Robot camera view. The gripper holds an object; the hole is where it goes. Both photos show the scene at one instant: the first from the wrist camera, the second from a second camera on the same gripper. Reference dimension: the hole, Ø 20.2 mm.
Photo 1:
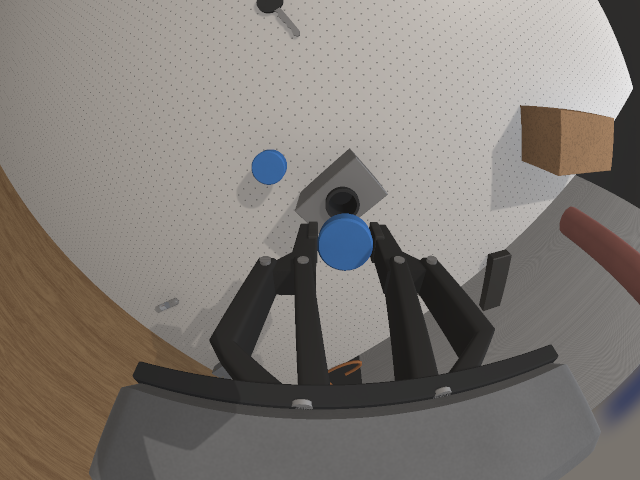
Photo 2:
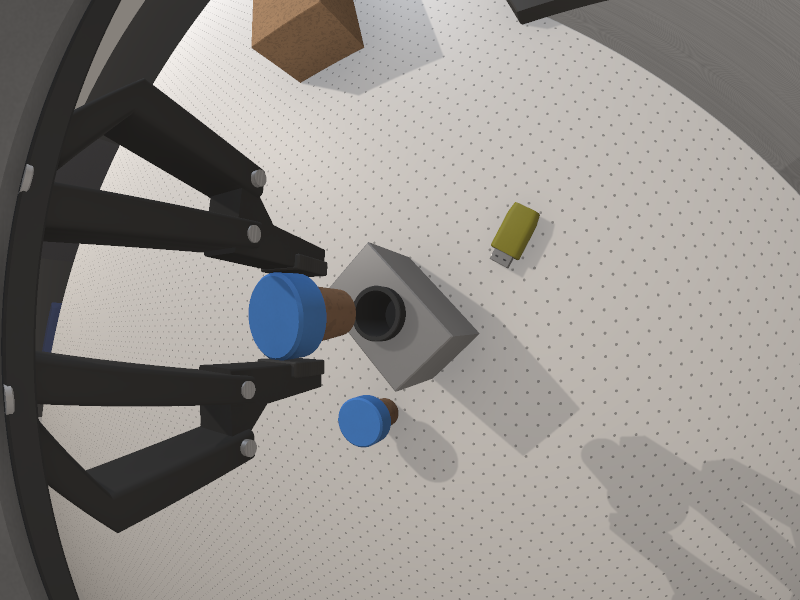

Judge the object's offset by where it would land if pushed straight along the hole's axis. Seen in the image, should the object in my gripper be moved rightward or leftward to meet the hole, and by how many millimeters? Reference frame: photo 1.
Rightward, 1 mm
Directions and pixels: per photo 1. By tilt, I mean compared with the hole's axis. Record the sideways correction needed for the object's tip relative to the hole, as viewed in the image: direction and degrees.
Left, 3°
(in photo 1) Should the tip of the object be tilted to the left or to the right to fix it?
The tip should be tilted to the left.
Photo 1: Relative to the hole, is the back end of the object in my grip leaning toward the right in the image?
No
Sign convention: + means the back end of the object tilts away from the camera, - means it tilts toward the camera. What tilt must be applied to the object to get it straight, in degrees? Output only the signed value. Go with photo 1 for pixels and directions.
+9
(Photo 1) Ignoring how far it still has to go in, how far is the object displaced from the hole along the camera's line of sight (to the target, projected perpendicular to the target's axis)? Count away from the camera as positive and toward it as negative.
+2 mm
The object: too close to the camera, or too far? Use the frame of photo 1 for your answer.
Too far
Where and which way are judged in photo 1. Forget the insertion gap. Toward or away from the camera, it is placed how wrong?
Too far away from the camera
